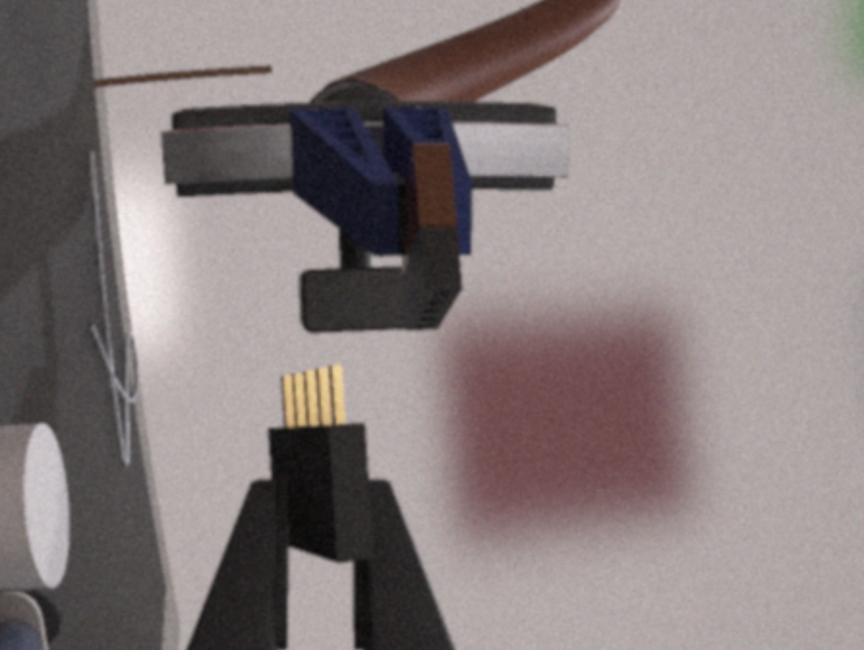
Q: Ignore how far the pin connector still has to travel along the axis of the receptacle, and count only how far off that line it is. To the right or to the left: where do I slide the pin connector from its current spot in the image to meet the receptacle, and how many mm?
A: To the right, 21 mm
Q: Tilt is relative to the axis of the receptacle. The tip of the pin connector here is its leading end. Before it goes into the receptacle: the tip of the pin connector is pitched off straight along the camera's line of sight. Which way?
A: Toward the lens
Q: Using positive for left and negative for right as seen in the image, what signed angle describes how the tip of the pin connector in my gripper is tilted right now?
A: 2°
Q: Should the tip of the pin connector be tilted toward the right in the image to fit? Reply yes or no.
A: yes
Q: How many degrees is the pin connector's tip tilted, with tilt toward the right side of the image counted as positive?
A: -2°
